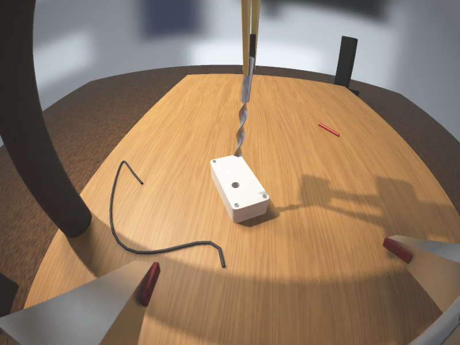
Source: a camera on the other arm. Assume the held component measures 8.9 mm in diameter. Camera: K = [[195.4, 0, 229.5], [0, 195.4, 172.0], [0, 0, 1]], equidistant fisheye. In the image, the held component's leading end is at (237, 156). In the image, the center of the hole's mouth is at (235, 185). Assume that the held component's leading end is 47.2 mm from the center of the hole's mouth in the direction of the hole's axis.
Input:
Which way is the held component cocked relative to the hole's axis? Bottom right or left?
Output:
left
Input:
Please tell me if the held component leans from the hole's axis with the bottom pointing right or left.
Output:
left
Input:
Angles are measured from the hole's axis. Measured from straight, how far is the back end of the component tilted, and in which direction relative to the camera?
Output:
19.2°, away from the camera
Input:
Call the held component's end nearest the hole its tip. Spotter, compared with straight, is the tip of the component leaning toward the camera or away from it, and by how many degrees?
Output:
Toward the camera, 19.2°
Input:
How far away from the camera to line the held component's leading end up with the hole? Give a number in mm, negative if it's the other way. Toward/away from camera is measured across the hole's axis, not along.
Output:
4.0
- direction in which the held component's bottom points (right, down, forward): [-0.11, 0.92, 0.38]
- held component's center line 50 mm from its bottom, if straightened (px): (238, 112)
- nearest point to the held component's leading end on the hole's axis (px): (236, 153)
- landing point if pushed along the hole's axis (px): (236, 187)
